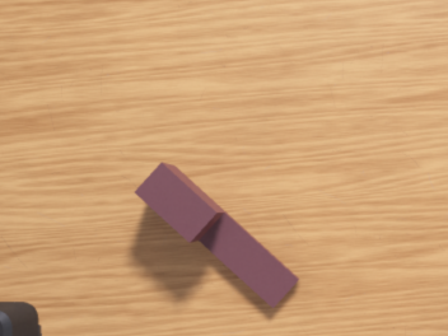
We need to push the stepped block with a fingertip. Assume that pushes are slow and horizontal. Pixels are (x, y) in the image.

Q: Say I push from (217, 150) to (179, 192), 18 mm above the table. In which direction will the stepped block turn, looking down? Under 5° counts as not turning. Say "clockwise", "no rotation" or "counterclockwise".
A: counterclockwise
